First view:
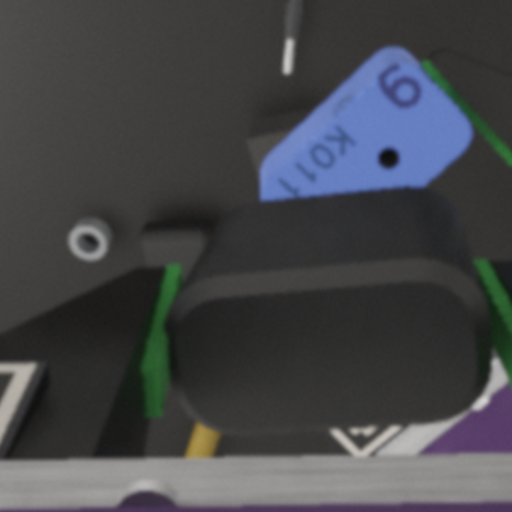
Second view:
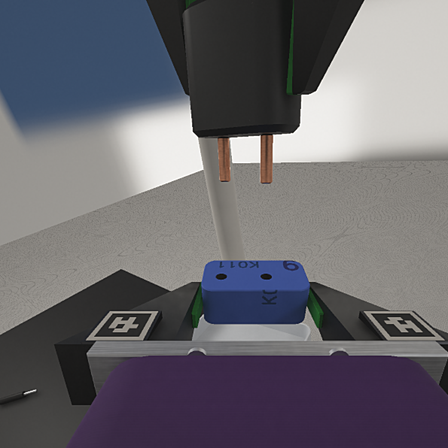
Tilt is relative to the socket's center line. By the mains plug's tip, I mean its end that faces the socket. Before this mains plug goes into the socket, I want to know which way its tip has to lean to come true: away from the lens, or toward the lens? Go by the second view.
Away from the lens
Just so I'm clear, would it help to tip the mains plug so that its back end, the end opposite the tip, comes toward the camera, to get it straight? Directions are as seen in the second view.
Yes
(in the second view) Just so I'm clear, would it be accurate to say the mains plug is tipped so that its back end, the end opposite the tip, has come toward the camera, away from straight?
No
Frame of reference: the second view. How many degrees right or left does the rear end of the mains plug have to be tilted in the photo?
2° right.
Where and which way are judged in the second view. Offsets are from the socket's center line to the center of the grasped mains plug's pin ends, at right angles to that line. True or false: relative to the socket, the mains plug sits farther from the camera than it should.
True
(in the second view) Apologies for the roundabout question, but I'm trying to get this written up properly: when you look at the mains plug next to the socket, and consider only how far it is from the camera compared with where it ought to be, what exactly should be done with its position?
Move it closer to the camera
